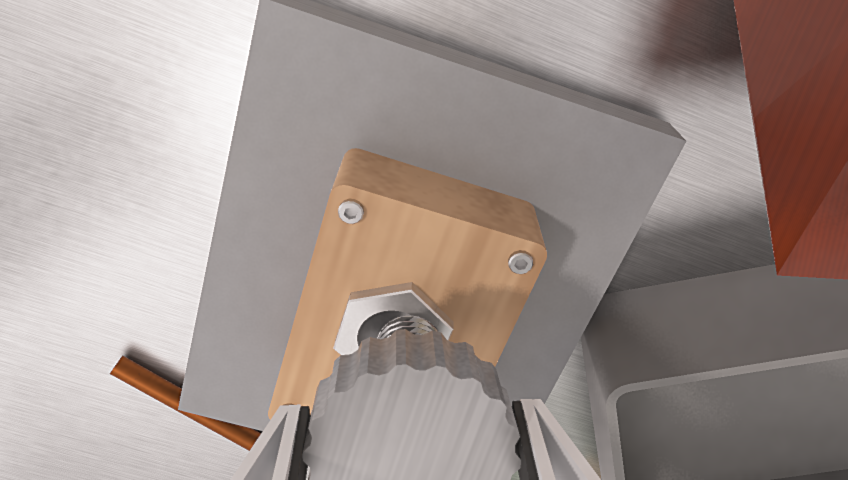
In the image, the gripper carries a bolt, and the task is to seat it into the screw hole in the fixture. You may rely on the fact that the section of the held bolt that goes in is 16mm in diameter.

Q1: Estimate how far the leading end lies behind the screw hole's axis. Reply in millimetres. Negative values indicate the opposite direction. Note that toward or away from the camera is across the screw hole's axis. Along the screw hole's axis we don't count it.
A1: -1.4
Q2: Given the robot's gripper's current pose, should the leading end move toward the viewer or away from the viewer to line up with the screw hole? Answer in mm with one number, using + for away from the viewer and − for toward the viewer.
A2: 1.4
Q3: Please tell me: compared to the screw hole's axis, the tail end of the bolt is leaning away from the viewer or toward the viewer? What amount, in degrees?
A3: 8.9° toward
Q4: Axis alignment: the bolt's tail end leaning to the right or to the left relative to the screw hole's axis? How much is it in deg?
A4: 2.8° right
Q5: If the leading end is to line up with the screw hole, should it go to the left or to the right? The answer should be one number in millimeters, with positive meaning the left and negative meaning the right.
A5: 3.9
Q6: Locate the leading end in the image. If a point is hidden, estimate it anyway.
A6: (408, 344)
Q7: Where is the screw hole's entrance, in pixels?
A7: (392, 340)
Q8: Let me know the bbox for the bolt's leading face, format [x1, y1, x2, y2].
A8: [378, 316, 439, 370]
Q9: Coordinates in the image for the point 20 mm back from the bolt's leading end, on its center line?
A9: (410, 390)
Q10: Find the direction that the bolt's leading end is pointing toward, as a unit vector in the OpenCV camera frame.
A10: [-0.04, -0.33, 0.94]
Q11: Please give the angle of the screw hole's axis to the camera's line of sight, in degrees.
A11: 36.8
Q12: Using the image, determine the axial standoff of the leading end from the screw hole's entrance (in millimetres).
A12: 2.9
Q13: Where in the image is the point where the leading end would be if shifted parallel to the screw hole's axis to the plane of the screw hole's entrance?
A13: (409, 336)
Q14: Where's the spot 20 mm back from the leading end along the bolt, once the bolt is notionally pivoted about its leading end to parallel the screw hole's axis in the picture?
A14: (404, 402)
